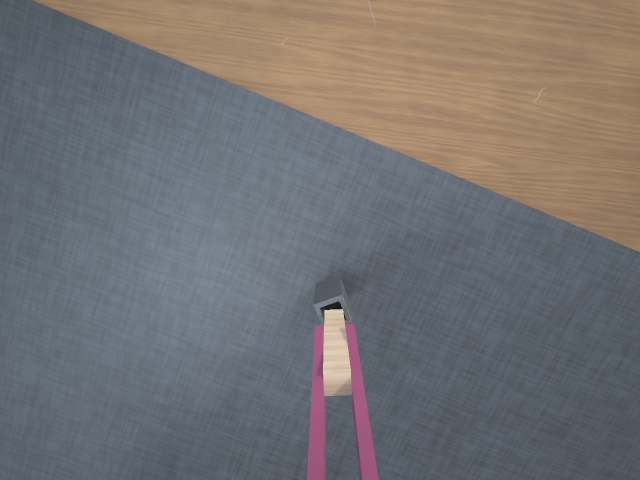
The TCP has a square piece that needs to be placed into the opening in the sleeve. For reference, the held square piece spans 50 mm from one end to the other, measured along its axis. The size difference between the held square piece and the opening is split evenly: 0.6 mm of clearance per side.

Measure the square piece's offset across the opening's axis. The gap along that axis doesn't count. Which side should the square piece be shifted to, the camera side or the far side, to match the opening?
The camera side, 1.4 mm.
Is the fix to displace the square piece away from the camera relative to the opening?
No
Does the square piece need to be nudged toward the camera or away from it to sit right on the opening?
Toward it
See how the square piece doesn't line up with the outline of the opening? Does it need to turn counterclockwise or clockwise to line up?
counterclockwise
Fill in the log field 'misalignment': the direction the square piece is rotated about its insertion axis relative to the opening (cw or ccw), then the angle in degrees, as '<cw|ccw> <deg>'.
cw 17
